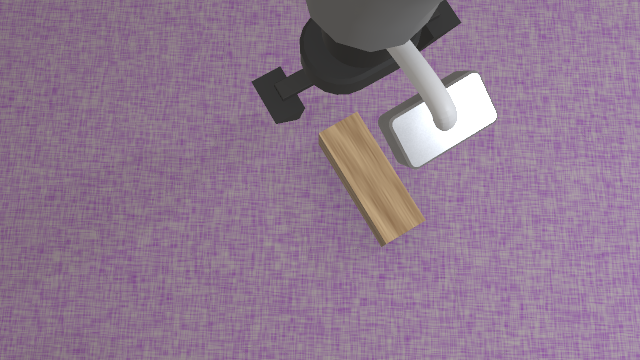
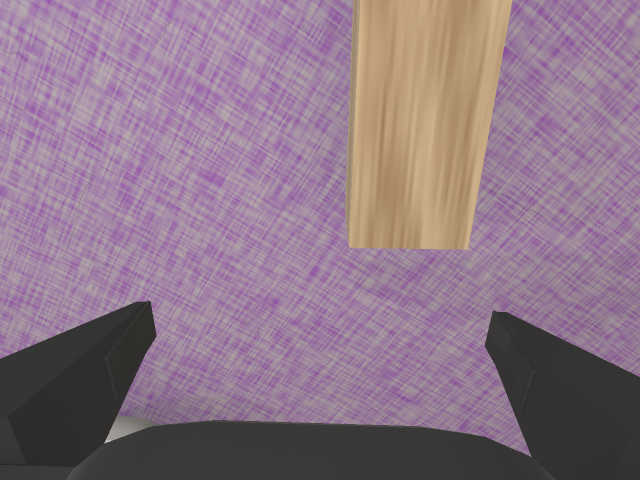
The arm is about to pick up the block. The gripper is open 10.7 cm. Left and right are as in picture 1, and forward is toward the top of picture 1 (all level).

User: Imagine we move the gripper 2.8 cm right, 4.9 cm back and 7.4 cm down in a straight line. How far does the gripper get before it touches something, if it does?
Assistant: About 5.4 cm
